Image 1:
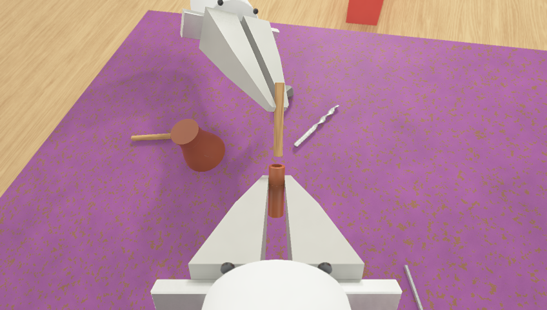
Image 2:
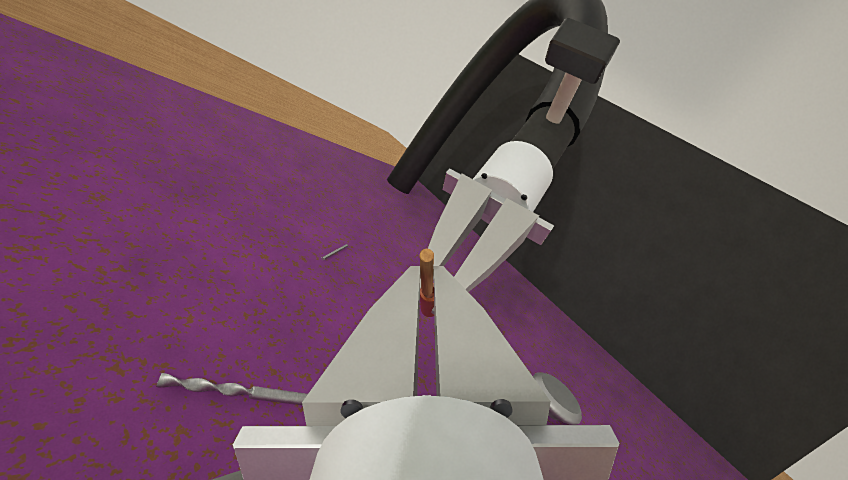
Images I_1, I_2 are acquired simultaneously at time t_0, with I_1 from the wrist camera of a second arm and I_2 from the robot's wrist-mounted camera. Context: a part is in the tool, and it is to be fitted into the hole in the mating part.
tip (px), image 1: (277, 155)
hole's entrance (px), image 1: (276, 165)
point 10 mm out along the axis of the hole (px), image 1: (277, 153)
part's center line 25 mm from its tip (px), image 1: (278, 123)
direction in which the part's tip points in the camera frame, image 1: [-0.02, 0.97, 0.23]
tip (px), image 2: (426, 290)
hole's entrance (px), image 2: (429, 291)
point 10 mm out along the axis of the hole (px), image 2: (429, 286)
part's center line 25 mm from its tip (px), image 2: (426, 276)
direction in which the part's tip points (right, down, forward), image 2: [0.00, 0.44, 0.90]
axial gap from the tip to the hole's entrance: 7.3 mm
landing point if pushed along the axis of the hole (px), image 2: (427, 293)
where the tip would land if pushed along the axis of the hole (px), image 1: (277, 165)
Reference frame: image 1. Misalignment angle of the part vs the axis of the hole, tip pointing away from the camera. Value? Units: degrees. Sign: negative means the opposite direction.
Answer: 0
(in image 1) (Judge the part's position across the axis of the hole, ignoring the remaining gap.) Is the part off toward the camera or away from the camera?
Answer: away from the camera
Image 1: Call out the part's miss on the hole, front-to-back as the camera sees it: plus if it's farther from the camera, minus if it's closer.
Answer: +2.0 mm
